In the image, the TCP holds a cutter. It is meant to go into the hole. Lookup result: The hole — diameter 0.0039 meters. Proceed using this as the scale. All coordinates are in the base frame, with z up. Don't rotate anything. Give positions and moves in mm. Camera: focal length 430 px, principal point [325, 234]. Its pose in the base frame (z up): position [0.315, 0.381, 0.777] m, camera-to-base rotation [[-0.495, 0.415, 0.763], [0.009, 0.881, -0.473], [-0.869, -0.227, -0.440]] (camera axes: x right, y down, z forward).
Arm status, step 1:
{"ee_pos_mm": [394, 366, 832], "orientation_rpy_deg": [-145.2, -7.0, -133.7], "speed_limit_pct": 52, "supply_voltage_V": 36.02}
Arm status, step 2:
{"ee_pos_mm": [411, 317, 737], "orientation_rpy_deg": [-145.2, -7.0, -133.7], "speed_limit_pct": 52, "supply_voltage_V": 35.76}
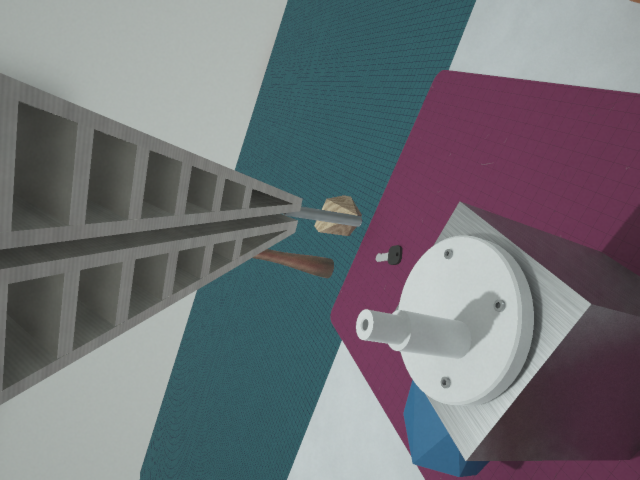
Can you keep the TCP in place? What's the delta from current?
[0, 0, 0]
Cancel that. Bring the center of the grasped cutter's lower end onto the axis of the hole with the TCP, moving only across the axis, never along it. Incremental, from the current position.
[25, 23, 0]
